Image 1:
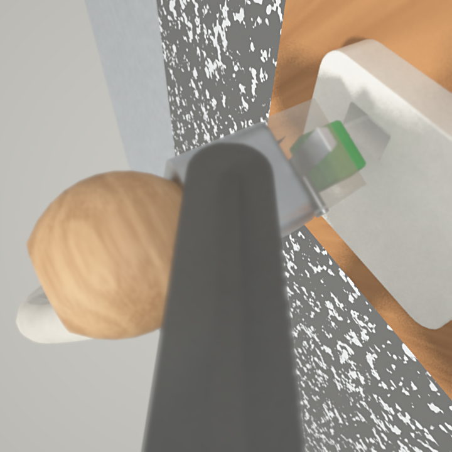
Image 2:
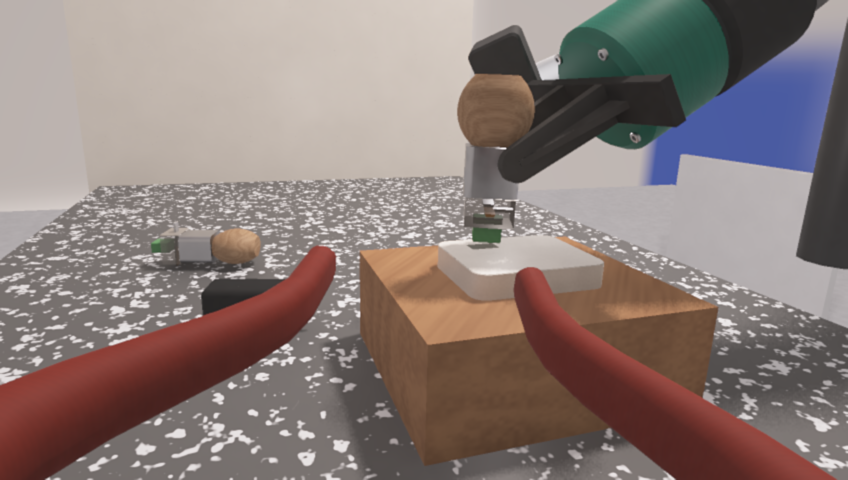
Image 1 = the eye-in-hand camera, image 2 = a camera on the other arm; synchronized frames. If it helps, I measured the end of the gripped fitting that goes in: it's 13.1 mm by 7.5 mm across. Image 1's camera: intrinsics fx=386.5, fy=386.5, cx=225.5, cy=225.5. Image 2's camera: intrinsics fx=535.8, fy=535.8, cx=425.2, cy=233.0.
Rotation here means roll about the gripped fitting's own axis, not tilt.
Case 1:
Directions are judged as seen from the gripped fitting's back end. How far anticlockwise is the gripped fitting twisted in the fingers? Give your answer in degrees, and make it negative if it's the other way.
-22

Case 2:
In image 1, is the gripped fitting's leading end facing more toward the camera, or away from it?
away

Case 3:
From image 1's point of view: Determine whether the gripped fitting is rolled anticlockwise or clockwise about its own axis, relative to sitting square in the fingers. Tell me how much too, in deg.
clockwise, 22°

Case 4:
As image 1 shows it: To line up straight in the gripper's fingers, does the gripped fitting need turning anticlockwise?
yes
